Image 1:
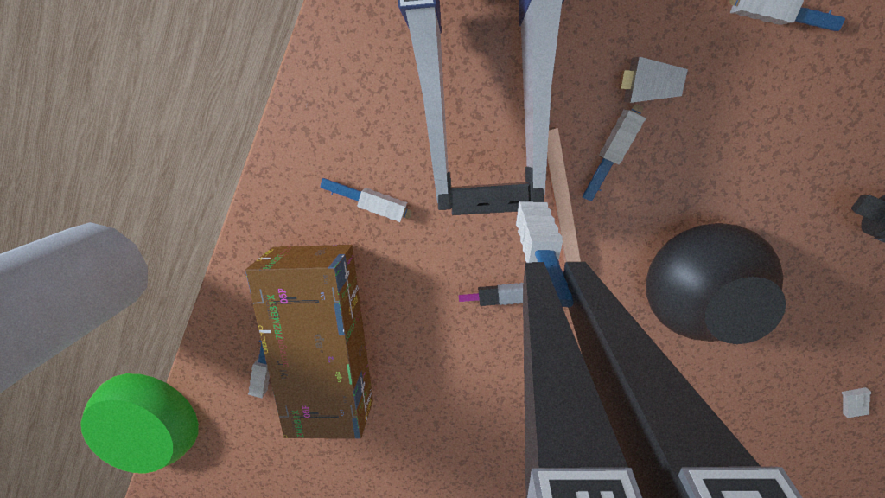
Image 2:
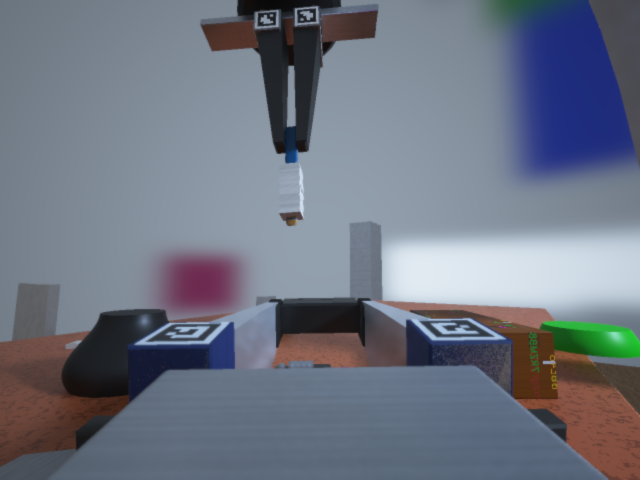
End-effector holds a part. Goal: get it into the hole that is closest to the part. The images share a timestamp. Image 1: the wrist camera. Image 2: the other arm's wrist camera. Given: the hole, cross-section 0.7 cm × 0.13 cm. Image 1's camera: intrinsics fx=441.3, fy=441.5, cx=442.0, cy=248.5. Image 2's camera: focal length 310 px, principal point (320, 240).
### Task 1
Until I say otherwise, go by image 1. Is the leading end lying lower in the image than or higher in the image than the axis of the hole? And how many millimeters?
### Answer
1.9 mm higher

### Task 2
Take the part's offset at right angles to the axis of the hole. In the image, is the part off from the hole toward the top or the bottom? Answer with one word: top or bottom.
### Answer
top

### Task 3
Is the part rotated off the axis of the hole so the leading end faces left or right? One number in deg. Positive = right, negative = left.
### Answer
-2.6

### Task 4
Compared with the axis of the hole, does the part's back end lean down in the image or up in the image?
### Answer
Down

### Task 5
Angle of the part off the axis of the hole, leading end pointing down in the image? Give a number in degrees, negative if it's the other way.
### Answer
-20.8

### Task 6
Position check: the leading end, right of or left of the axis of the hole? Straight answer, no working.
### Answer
Right
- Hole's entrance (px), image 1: (514, 202)
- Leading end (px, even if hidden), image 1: (529, 208)
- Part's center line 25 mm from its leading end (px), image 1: (539, 237)
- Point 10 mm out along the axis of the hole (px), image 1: (516, 204)
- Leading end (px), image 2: (291, 225)
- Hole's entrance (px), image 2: (297, 299)
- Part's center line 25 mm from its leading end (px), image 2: (291, 185)
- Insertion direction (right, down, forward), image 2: [0.01, 1.00, 0.03]
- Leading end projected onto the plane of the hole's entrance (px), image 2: (293, 300)
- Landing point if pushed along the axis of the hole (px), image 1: (518, 198)
